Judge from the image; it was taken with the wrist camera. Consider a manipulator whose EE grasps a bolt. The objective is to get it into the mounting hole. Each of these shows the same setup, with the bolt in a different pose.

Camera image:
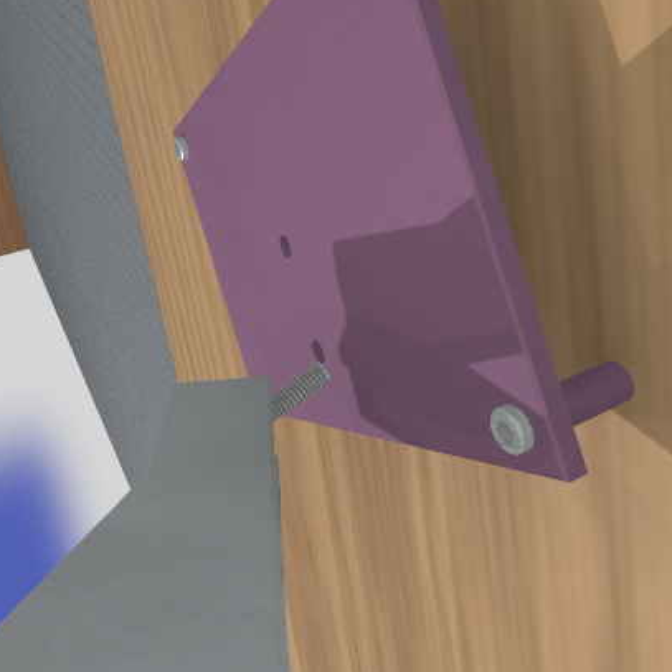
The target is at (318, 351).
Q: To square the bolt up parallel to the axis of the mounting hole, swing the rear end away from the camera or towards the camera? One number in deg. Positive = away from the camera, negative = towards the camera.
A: -9
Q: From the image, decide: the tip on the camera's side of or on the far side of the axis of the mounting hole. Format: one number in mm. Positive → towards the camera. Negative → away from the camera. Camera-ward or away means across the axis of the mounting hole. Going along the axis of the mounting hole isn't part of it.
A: 8.0
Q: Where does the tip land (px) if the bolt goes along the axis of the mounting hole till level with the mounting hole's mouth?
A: (342, 364)
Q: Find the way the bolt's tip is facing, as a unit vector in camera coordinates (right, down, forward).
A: [0.81, -0.54, 0.25]

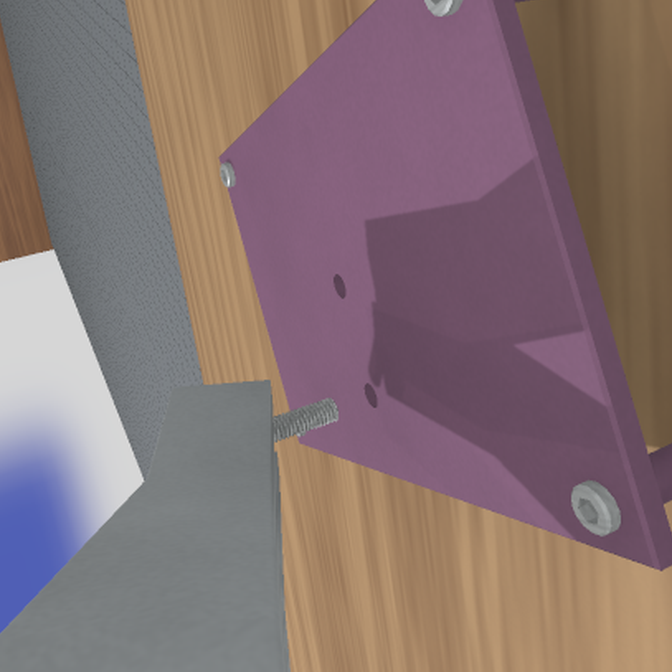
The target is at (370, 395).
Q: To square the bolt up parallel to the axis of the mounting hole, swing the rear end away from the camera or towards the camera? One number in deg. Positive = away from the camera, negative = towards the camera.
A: 3
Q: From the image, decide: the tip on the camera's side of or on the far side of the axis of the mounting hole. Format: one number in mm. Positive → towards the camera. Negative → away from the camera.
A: 0.0
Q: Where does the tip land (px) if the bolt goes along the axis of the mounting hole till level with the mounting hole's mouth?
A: (370, 395)
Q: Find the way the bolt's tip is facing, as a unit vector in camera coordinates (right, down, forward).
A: [0.90, -0.22, 0.39]

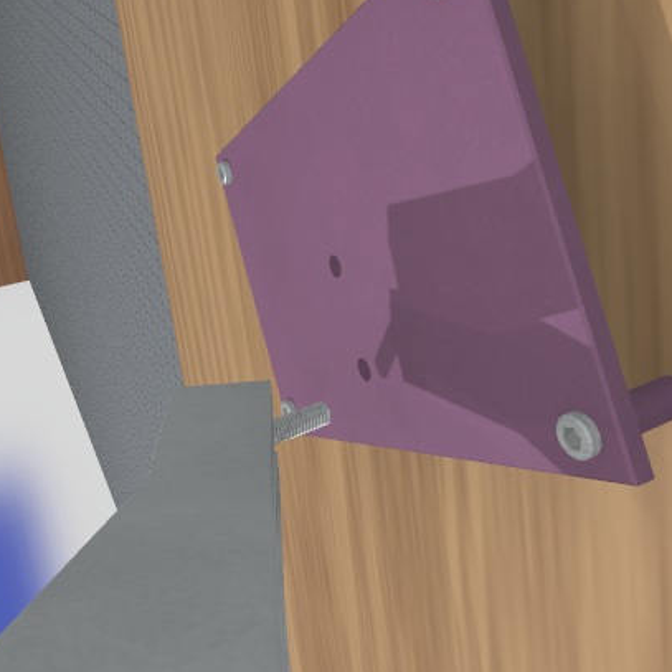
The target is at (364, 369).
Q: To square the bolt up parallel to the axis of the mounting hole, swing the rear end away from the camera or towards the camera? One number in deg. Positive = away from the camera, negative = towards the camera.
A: 13
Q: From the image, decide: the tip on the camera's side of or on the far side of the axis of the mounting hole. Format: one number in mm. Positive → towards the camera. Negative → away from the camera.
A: 0.6
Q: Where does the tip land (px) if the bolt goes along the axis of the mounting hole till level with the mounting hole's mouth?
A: (374, 395)
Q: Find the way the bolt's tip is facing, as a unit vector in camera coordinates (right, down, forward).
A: [0.79, -0.16, 0.59]
